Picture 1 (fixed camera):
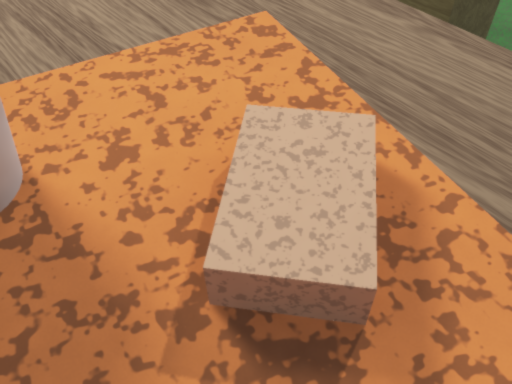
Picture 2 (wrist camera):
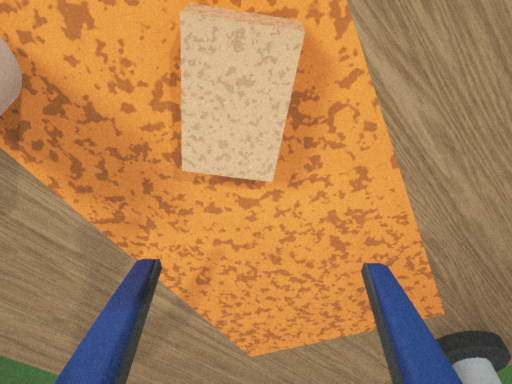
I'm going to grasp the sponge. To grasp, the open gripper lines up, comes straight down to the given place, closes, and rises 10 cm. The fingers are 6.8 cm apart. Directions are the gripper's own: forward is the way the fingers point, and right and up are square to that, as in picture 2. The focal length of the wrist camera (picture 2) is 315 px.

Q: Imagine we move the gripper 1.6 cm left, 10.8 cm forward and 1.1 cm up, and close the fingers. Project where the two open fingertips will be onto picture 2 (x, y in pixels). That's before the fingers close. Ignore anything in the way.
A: [178, 103] and [294, 104]

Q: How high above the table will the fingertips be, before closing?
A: 1.4 cm

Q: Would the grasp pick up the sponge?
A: Yes.

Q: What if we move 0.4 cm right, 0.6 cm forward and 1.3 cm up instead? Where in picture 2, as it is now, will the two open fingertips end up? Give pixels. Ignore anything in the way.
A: [170, 223] and [379, 226]

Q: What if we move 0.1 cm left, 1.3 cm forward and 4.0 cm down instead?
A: [182, 295] and [333, 298]

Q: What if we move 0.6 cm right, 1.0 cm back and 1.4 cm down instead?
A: [179, 312] and [379, 317]

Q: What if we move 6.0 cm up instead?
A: [109, 89] and [420, 92]

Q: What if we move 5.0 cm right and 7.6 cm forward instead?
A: [293, 147] and [423, 149]

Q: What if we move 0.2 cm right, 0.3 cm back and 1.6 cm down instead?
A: [172, 297] and [360, 301]

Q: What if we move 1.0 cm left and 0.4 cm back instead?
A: [128, 270] and [334, 275]
